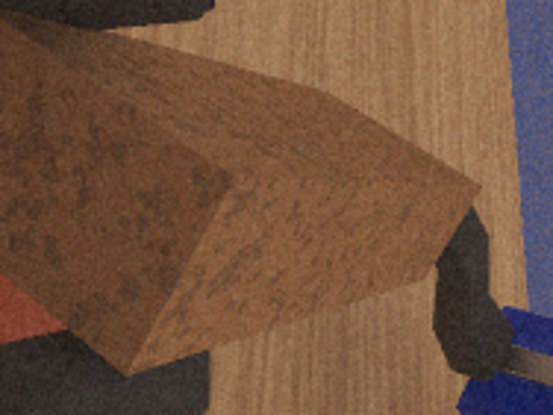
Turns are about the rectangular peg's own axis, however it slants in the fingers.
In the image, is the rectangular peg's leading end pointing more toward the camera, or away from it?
away
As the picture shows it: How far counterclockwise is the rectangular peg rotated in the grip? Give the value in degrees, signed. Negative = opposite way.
-32
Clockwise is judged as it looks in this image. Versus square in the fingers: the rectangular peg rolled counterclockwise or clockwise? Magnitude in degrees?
clockwise, 32°
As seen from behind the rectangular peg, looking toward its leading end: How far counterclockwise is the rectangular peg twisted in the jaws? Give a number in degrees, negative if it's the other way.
-32
